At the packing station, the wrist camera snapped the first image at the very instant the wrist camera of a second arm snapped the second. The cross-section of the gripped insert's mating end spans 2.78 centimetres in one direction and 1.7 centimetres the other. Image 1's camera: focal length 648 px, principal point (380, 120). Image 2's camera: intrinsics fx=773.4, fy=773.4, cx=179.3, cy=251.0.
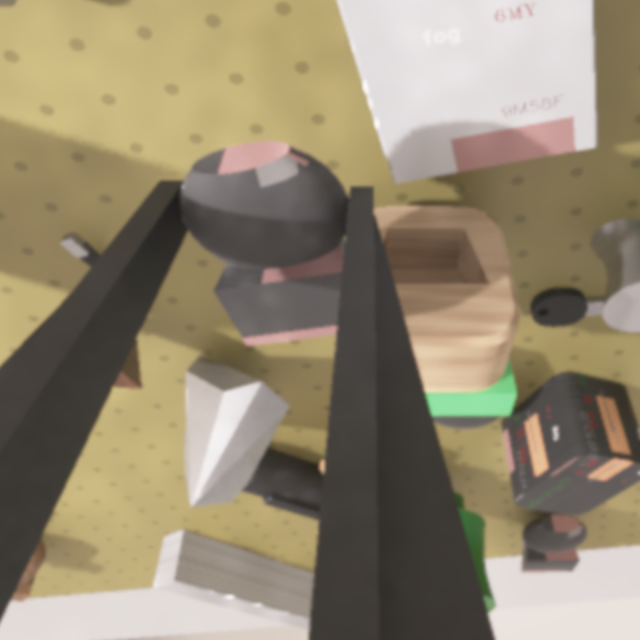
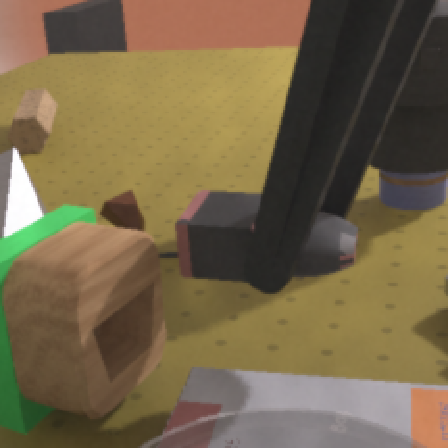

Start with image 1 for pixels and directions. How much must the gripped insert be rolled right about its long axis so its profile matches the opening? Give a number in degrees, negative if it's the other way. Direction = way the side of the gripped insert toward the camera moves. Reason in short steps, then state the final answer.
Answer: Across its tip, its midline runs from (259, 314) to (367, 298)
Matched to the opening, that would run from (258, 315) to (367, 297)
So it's rolled about 2° left
Answer: 2

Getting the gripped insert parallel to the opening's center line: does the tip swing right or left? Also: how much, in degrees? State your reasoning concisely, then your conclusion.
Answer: Tip at (312, 306)
30 mm back along its center line: (268, 215)
If it were straight, that would be at (307, 217)
The difference has a component of 40.5 px left
At about 5.05 px/mm, that's 40.5 / 5.05 = 8.0 mm
Its back end leans asin(8.0 / 30) = 15° that way, so its tip points right
Answer: Left, 15°

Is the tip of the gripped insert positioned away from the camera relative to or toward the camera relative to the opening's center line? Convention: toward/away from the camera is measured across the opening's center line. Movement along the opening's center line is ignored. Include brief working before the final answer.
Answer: Image 1: tip at (312, 306), opening at (428, 254)
Image 2: tip at (187, 234), opening at (128, 334)
Let g be the gap along the axis, d the offset away from image 1's camera, and s the offset to the right in image 1
s ≈ -27.1 mm
In image 1 it looks -15.2 mm out along the axis: 0.63 g + 0.77 d + 0.1 s = -15.2
In image 2 it looks -30.5 mm across the axis (down is positive): 0.85 d + 0.52 s = -30.5
Solving: g = 3.8 mm, d = -19.3 mm
Answer: Toward

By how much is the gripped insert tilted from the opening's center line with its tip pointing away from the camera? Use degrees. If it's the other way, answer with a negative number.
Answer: -2
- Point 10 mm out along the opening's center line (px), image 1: (432, 228)
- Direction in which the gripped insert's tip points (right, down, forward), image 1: [0.23, 0.77, 0.59]
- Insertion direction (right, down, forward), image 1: [-0.03, 0.77, 0.64]
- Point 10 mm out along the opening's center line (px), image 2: (161, 341)
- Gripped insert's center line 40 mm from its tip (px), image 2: (333, 244)
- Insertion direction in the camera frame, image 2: [-0.87, -0.14, 0.48]
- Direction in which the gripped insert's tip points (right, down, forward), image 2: [-0.97, -0.07, 0.24]
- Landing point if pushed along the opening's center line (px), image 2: (176, 233)
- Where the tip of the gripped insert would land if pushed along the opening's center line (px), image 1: (313, 315)

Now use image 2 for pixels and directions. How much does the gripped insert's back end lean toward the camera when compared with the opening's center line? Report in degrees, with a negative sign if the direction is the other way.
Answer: -15

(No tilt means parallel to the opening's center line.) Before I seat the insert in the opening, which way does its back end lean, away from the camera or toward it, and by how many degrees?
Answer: Away from the camera, by 15 degrees.
